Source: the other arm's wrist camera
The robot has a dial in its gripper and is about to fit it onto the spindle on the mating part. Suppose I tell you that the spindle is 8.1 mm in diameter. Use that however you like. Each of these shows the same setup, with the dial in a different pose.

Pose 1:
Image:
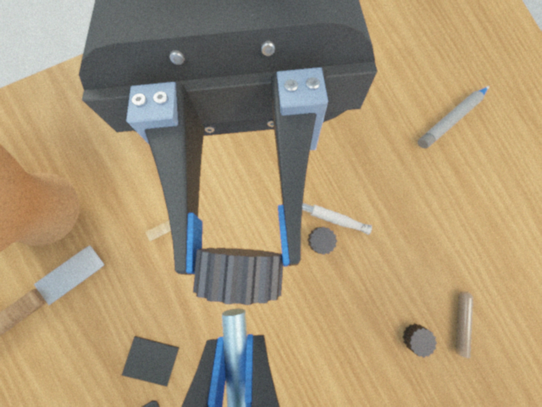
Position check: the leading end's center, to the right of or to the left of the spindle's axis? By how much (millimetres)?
2.0 mm right
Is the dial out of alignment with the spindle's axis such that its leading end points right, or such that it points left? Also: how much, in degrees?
9 degrees left
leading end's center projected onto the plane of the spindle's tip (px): (239, 311)
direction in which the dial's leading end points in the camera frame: [-0.07, 0.99, -0.11]

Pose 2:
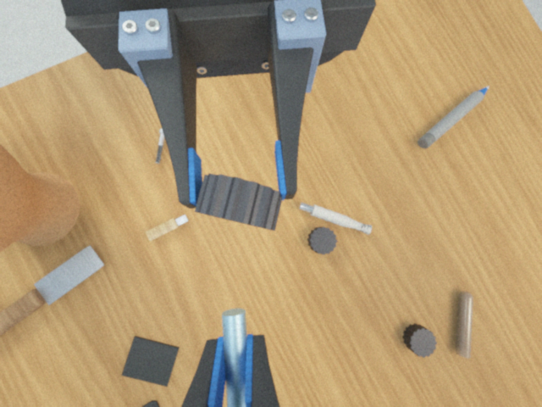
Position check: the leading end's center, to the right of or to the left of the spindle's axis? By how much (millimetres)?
2.7 mm right
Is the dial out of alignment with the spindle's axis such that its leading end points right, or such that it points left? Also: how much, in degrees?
18 degrees left
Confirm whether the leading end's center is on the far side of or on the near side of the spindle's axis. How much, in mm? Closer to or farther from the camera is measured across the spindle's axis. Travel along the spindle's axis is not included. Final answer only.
3.4 mm to the far side
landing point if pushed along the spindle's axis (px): (241, 308)
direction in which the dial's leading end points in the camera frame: [-0.23, 0.97, -0.11]

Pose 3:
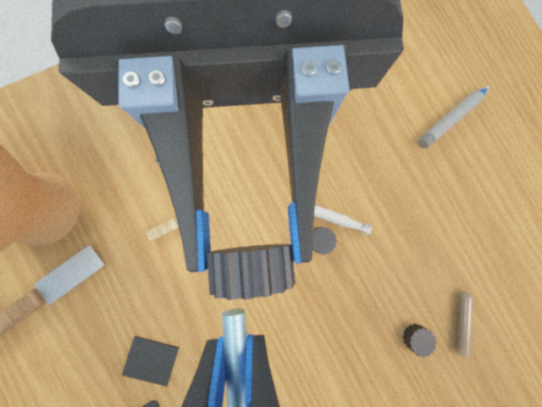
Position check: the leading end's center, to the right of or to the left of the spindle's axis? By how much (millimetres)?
7.4 mm right
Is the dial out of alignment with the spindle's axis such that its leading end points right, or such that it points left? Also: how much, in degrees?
0 degrees
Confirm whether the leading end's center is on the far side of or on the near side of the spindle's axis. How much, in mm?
0.7 mm to the far side
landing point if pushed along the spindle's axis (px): (254, 308)
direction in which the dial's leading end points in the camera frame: [0.09, 0.99, -0.11]

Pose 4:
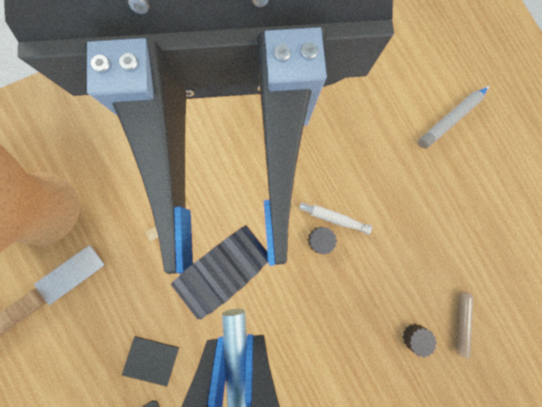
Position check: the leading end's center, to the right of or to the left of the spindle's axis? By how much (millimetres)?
1.4 mm right
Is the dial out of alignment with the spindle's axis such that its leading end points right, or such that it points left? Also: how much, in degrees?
34 degrees right
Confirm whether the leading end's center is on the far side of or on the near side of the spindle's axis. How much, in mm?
4.5 mm to the near side
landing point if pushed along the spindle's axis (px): (238, 315)
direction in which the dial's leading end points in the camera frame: [0.63, 0.78, -0.05]

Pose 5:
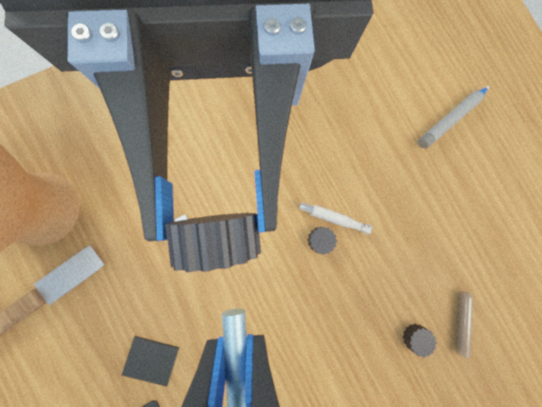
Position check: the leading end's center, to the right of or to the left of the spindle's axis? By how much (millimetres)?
4.4 mm left
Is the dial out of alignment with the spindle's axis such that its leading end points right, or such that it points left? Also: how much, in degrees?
3 degrees right
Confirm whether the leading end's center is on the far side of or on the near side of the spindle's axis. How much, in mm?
1.2 mm to the near side
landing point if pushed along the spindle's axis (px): (220, 315)
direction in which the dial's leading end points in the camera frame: [0.10, 0.99, 0.04]

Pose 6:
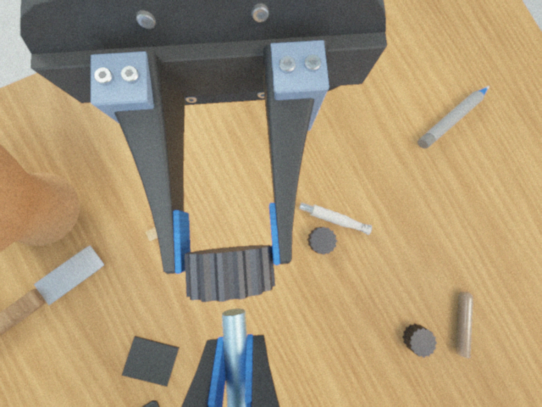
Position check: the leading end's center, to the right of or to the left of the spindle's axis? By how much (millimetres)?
0.0 mm
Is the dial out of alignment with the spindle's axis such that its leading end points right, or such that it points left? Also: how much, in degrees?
0 degrees
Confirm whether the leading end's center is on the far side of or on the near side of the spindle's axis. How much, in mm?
0.0 mm
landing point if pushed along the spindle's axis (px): (233, 312)
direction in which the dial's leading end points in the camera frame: [0.08, 0.99, -0.11]

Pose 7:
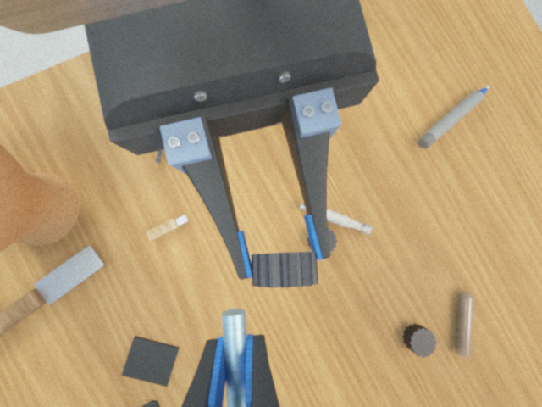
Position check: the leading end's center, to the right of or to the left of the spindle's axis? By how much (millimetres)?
21.2 mm right
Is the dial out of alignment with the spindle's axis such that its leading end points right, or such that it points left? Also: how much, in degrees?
3 degrees left
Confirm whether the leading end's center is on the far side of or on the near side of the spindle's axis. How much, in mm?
26.1 mm to the far side
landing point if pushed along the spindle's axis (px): (285, 288)
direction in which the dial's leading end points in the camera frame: [0.04, 0.97, -0.23]

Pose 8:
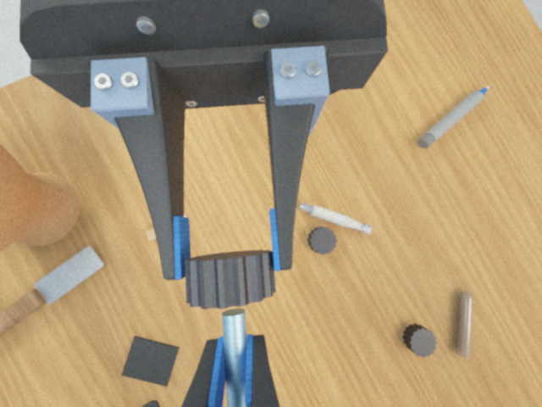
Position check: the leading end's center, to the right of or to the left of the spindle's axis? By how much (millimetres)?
0.0 mm
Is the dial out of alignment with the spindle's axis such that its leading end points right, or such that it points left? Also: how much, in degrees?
0 degrees
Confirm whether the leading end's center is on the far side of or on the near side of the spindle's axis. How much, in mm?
0.1 mm to the near side
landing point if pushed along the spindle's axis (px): (233, 312)
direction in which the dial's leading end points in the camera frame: [0.08, 0.99, -0.11]
